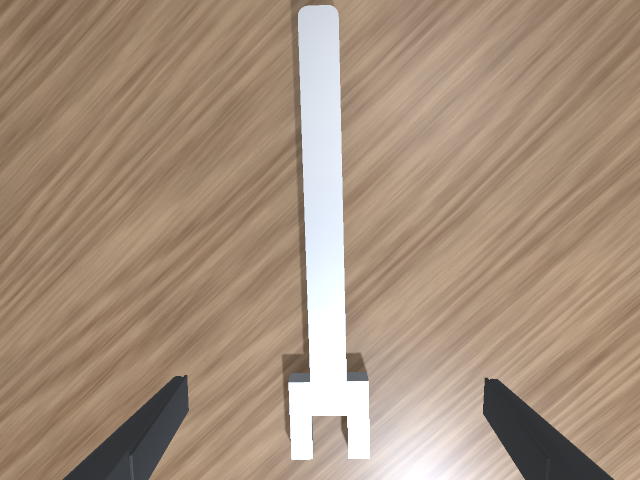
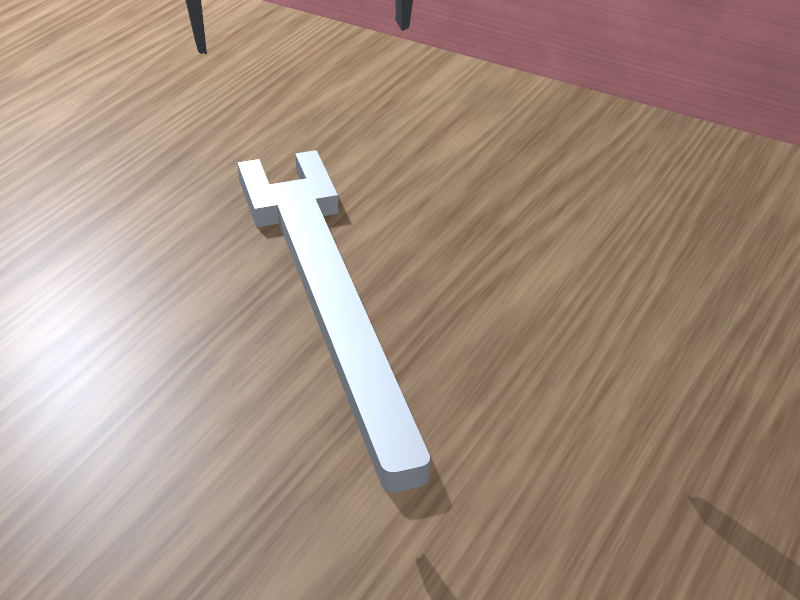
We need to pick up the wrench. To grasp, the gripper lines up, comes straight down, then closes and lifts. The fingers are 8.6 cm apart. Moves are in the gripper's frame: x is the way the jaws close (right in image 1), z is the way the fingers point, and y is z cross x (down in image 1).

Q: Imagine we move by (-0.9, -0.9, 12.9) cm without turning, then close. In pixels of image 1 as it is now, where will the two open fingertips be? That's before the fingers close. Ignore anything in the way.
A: (240, 269) and (392, 270)

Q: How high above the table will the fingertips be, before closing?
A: 0.6 cm

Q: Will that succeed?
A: Yes.

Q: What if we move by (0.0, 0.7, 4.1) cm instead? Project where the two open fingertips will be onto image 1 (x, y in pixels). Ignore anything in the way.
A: (221, 357) and (446, 359)
